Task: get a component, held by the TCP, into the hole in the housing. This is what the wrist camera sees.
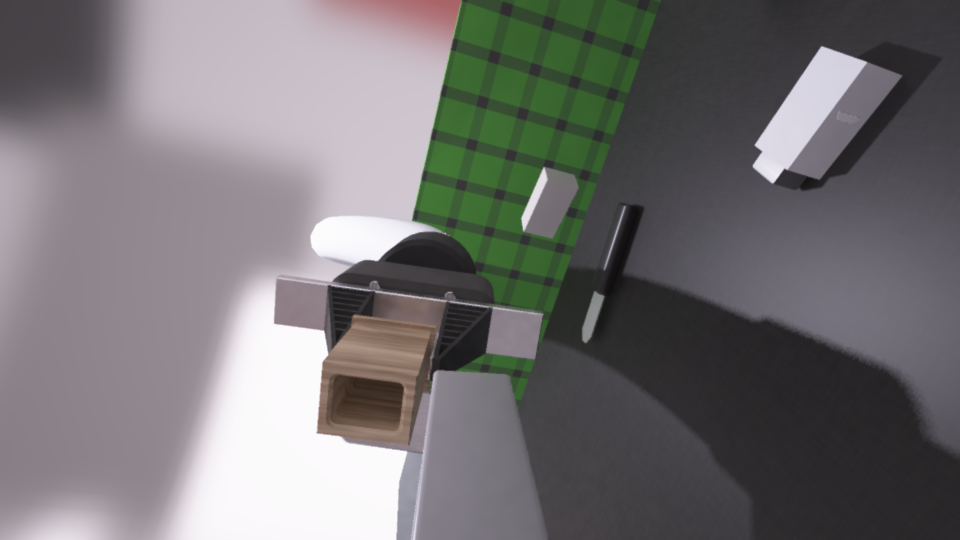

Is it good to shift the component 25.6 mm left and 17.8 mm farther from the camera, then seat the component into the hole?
Not yet. Tilt the component's rear end 2° left, pivoting on its tip. Turn it 4° clockwise, as seen from its rear end. Then make that move, and slide it straight in.

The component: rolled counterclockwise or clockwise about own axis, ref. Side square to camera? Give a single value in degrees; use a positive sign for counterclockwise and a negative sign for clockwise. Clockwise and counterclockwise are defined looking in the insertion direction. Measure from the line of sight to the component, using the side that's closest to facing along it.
-7
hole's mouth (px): [366, 405]
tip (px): [470, 398]
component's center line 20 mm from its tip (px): [472, 444]
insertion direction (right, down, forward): [0.00, -0.19, 0.98]
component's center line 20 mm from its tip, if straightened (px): [468, 444]
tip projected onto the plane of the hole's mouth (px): [471, 371]
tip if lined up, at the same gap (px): [351, 435]
